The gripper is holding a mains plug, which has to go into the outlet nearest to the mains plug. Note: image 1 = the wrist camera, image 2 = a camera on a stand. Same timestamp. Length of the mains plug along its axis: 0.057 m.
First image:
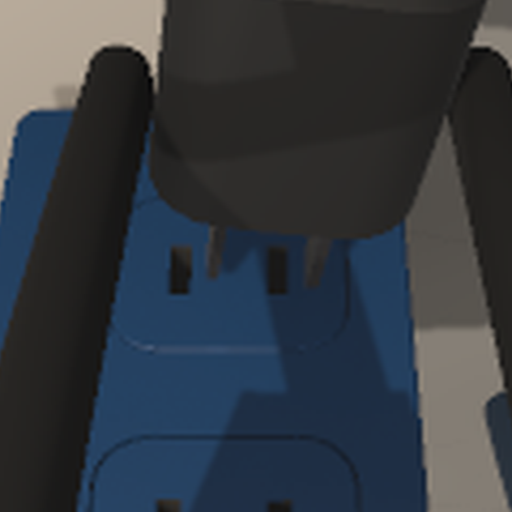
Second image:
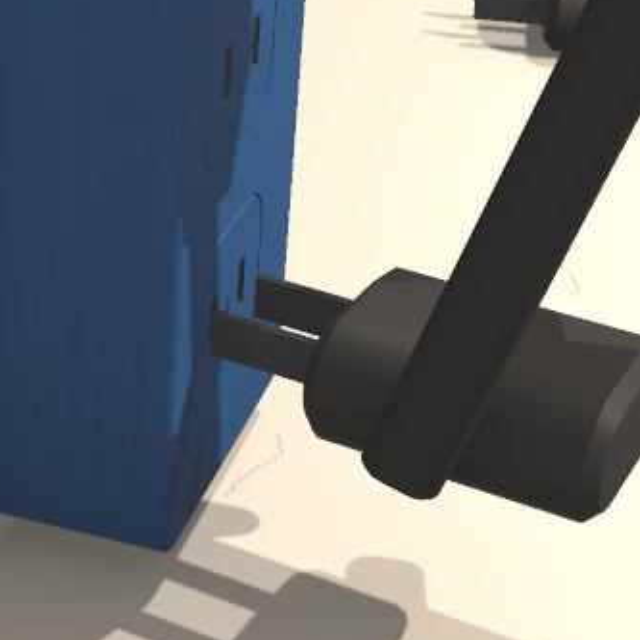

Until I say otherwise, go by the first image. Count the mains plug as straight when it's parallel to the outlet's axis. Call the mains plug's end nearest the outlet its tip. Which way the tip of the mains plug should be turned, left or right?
It should be turned to the right.
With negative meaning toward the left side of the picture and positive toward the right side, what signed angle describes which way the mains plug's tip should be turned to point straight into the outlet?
+10°
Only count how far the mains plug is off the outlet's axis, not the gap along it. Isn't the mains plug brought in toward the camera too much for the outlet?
Yes
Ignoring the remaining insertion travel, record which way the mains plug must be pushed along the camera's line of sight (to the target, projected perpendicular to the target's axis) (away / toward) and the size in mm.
Away, 1.4 mm
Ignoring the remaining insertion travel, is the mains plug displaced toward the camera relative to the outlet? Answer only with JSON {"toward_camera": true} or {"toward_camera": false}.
{"toward_camera": true}
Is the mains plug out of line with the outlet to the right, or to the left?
right
